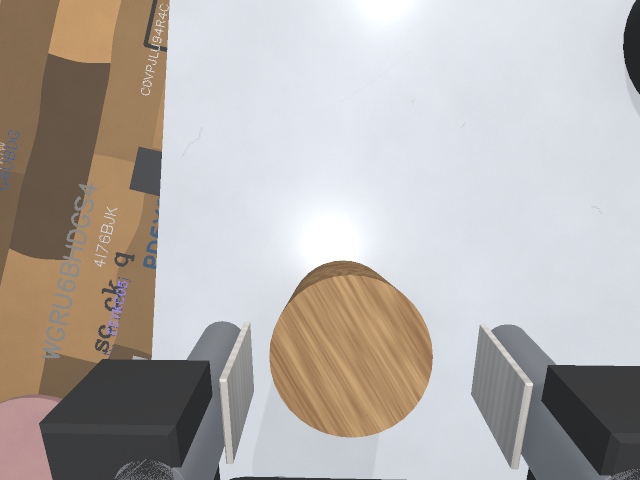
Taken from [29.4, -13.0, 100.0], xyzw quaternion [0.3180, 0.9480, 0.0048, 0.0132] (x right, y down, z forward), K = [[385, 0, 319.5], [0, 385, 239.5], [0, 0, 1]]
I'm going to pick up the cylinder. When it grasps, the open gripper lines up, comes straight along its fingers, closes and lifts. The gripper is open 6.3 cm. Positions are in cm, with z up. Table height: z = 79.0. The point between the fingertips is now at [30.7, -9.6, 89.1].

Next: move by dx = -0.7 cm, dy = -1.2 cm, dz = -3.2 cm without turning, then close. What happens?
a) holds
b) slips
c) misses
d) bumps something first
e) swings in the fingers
a

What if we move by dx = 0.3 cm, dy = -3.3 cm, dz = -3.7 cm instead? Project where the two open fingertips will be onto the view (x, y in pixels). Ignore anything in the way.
[211, 261] and [376, 262]

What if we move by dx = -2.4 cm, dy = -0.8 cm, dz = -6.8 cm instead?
[312, 265] and [450, 266]
